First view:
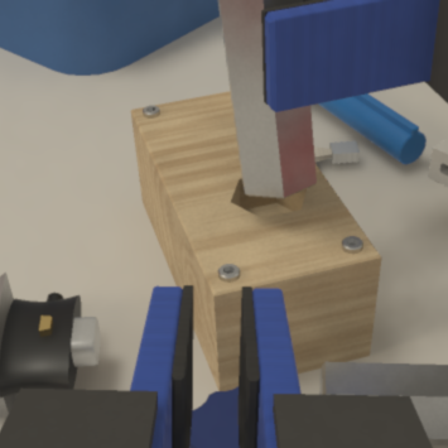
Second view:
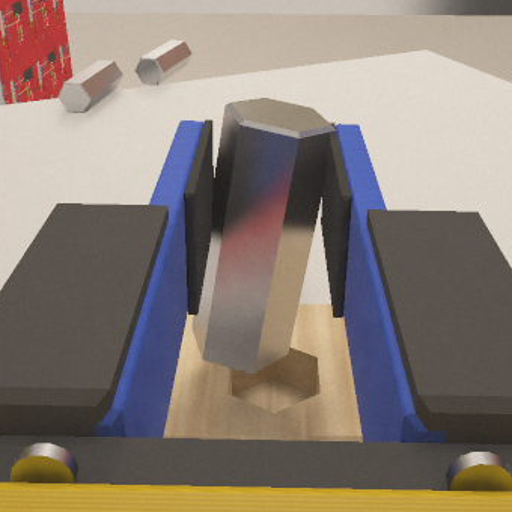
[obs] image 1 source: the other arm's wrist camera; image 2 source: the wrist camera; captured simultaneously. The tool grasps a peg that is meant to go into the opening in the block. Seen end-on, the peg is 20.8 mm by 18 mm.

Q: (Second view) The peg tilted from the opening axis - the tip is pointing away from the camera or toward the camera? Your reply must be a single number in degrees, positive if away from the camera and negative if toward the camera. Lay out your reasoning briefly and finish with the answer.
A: If it were straight, the peg would be seen about 51° from end-on
It's seen about 54° from end-on
Its top leans 54 - 51 = 3° away from the camera, so its tip points toward the camera
Answer: -3
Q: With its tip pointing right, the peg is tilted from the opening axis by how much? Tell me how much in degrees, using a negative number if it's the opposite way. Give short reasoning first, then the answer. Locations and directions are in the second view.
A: Tip at (238, 343)
50 mm back along its center line: (280, 116)
If it were straight, that would be at (231, 116)
The difference has a component of 48.7 px right
At about 5.59 px/mm, that's 48.7 / 5.59 = 8.7 mm
Its top leans asin(8.7 / 50) = 10° that way, so its tip points left
Answer: -10
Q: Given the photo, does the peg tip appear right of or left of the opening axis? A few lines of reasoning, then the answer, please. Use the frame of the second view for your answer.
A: Tip at (238, 343), opening at (273, 374)
Gap along the axis ≈ 8.2 mm
Pushed straight in, it lands at (239, 374)
Its miss has a component of 34.2 px left
Scale that way ≈ 4.71 px/mm
Offset = 34.2 / 4.71 = 7.3 mm
Answer: left
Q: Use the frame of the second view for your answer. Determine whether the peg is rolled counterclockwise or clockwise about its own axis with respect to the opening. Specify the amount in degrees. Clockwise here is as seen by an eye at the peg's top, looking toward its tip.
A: counterclockwise, 18 deg
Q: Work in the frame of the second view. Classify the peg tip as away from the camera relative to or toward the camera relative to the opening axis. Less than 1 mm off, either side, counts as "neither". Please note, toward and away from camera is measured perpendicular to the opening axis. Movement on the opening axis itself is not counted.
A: neither
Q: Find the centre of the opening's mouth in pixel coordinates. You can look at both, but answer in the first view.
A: (269, 193)
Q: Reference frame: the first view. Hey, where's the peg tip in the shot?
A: (278, 182)
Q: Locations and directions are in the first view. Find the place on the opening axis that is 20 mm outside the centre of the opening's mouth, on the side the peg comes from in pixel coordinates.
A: (269, 127)
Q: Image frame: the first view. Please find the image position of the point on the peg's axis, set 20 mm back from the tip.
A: (270, 107)
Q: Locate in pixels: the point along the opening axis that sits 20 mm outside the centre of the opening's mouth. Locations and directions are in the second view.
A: (273, 296)
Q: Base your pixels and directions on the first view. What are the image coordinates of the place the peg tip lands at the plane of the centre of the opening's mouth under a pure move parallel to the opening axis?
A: (278, 208)
